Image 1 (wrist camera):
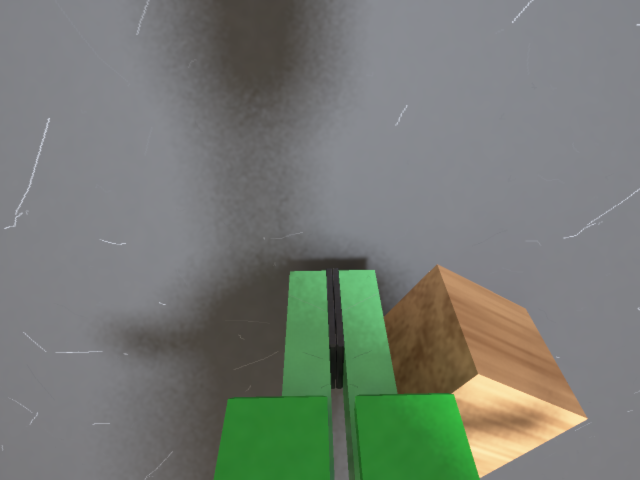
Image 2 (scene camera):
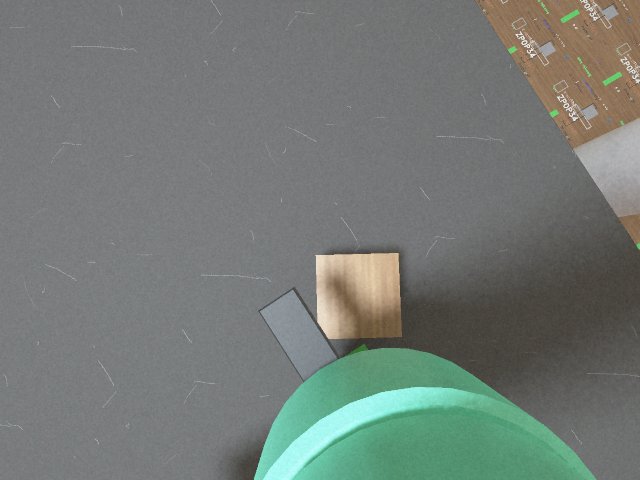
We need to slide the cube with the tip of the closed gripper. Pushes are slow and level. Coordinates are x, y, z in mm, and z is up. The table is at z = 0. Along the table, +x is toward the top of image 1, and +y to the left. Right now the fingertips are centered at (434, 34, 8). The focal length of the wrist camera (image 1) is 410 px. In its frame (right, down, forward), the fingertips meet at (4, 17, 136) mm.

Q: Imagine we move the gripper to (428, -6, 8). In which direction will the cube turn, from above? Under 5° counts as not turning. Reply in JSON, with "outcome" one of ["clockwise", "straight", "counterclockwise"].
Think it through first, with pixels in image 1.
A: The push goes from (331, 289) to (449, 301).
In image 1, it goes mostly right.
The center of mass is at (459, 371). Projected to the push's height, it's at (448, 339).
The push's line passes above the center of mass.
Pushing right, above the center of mass, turns it clockwise.
Answer: {"outcome": "clockwise"}

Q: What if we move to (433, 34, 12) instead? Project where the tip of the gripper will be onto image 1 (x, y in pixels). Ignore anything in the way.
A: (332, 301)

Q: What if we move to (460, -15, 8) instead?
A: (499, 222)
